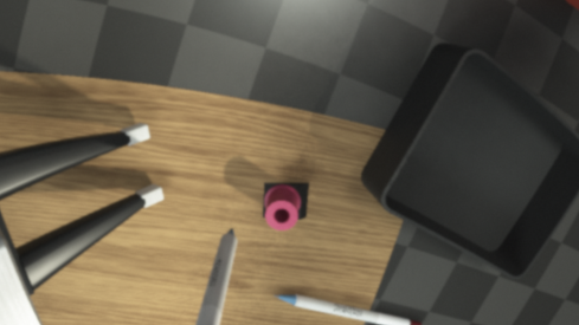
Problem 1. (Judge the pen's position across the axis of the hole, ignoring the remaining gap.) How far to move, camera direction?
2.0 mm away from the camera.
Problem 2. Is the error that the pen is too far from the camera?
No
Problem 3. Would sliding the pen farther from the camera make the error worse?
No
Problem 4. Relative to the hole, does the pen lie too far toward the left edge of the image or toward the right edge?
It lies too far toward the left edge.
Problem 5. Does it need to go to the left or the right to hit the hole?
right
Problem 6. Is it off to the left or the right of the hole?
left
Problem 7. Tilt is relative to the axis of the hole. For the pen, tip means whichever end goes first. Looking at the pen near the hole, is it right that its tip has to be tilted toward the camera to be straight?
Yes
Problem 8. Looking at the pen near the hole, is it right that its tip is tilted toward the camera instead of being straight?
No
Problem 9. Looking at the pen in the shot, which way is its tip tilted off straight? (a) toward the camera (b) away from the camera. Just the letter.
b
